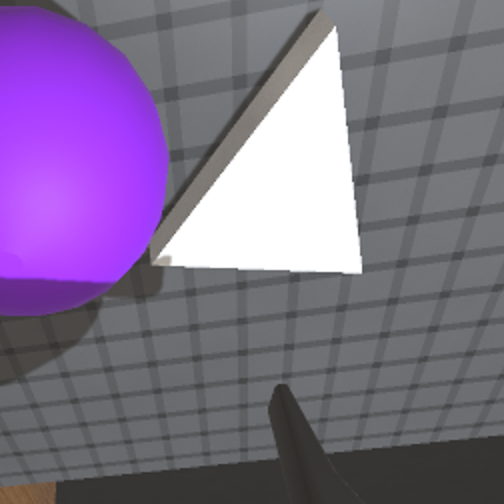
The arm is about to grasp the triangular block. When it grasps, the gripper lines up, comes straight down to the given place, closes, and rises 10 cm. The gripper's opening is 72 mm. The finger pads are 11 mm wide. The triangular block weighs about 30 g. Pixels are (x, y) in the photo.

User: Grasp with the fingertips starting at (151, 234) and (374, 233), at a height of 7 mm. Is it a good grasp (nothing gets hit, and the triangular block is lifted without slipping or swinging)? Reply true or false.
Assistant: true
